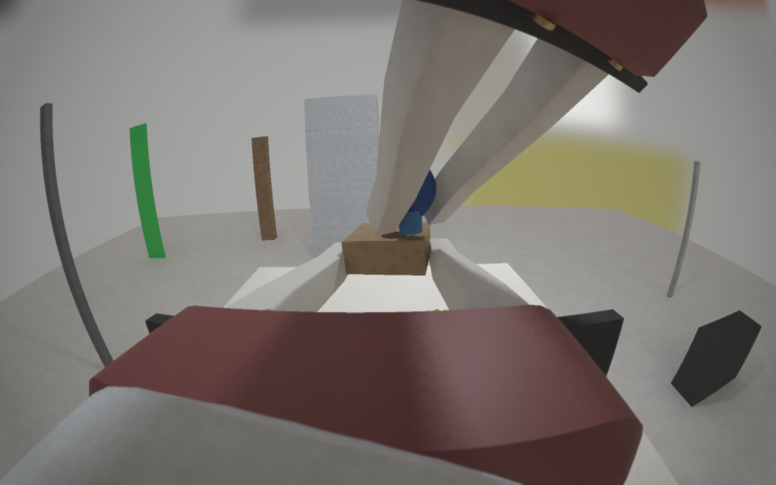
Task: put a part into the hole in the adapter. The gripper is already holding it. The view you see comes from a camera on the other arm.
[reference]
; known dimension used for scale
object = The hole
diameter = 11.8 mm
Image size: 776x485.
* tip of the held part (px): (411, 231)
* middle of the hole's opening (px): (393, 234)
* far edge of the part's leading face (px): (410, 228)
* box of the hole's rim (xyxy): [381, 231, 406, 238]
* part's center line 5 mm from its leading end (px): (410, 220)
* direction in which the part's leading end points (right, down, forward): [0.07, 0.95, 0.30]
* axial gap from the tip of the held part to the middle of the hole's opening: 2 mm

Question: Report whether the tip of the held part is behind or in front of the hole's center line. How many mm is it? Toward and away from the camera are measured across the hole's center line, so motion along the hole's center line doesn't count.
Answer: in front, 5 mm
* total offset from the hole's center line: 9 mm
